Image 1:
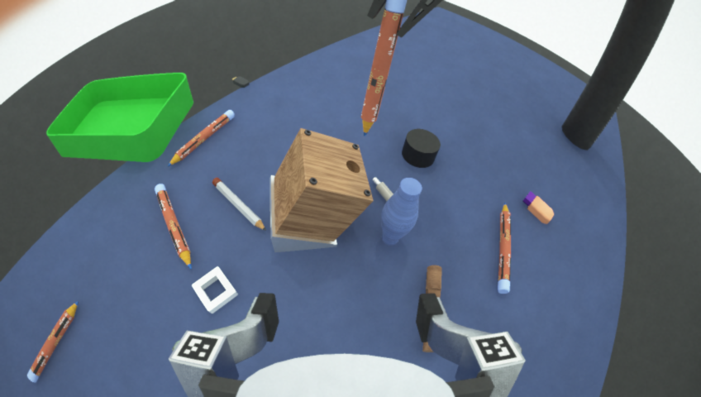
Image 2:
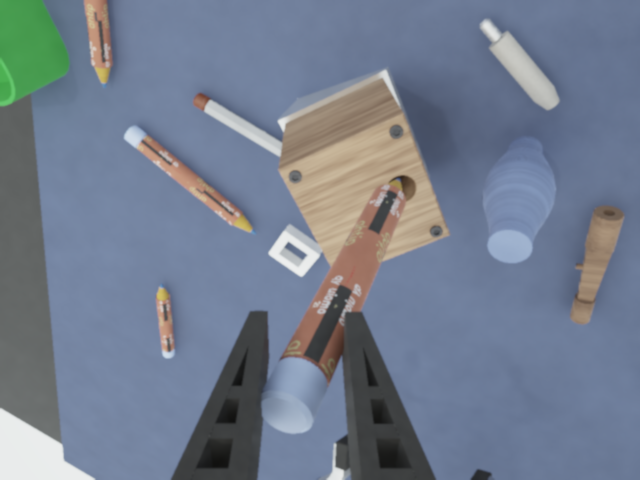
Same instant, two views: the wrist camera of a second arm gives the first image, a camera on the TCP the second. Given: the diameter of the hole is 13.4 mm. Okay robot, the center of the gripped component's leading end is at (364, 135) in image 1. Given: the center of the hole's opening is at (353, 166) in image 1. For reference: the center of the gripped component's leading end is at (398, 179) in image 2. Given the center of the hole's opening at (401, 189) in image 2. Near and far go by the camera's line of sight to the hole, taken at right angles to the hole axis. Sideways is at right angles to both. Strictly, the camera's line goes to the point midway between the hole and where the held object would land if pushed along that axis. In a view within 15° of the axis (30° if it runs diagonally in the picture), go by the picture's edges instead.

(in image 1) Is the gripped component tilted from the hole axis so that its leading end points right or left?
Right

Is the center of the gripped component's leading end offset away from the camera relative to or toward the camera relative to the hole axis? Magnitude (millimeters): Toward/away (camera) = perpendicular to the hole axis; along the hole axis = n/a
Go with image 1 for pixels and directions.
12.9 mm away

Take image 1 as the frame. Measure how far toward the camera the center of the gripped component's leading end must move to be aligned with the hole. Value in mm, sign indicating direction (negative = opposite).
12.9

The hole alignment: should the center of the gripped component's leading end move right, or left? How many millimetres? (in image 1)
8.2 mm right

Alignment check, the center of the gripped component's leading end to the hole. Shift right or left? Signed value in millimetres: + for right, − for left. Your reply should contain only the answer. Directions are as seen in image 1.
8.2
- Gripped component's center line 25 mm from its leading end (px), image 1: (370, 109)
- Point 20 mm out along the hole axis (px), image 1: (365, 150)
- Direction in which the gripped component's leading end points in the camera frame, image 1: [-0.16, 0.67, 0.73]
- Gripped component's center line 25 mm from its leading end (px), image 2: (383, 210)
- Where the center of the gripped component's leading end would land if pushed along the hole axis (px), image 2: (390, 158)
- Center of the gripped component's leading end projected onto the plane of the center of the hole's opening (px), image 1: (350, 153)
